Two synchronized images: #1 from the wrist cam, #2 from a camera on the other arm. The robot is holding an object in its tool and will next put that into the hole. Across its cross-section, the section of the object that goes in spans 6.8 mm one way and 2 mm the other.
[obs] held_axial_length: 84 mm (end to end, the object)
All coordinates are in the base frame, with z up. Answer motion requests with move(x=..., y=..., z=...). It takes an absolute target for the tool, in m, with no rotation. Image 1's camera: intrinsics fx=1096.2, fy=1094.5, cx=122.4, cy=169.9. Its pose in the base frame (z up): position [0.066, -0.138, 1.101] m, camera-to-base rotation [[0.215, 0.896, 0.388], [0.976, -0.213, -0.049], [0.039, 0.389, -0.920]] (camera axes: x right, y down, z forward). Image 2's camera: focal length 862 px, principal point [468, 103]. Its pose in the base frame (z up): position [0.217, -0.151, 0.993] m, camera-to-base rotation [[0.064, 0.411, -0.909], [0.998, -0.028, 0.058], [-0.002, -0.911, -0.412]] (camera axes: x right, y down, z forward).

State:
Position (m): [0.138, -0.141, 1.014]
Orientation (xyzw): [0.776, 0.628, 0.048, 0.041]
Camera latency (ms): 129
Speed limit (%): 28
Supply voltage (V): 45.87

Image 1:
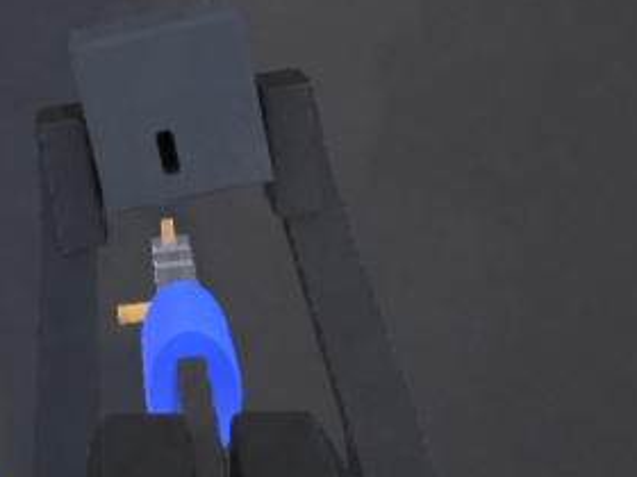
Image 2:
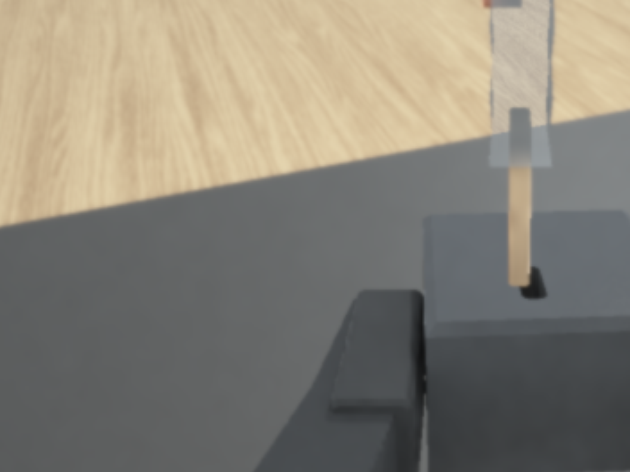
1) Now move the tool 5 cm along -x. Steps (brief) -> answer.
Now at [0.138, -0.141, 1.014]
Move by [-0.050, 0.000, 0.000]
x: 0.138 - 0.050 = 0.088
y: -0.141 + 0.000 = -0.141
z: 1.014 + 0.000 = 1.014
=> move(x=0.088, y=-0.141, z=1.014)

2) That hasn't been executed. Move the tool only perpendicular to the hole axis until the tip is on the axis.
move(x=0.126, y=-0.138, z=1.012)
